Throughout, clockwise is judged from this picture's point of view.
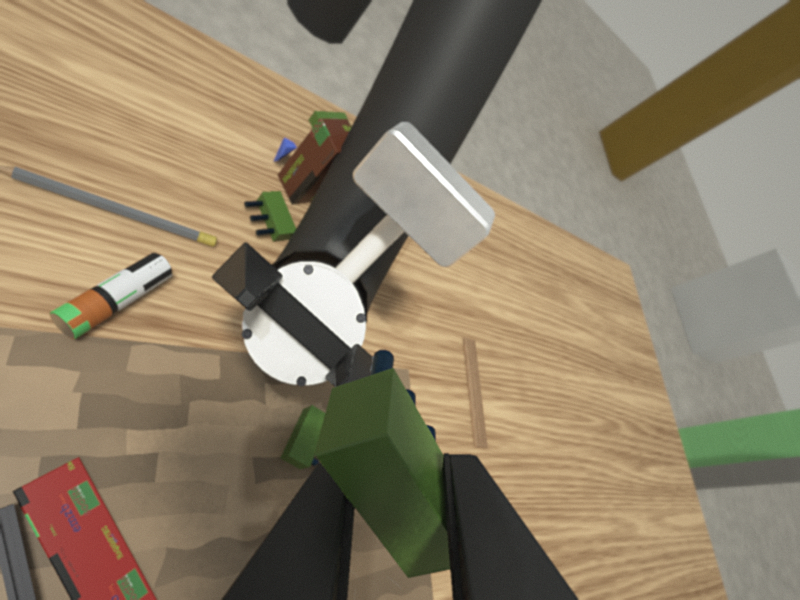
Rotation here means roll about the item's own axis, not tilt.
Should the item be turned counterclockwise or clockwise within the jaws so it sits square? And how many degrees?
clockwise, 25 degrees
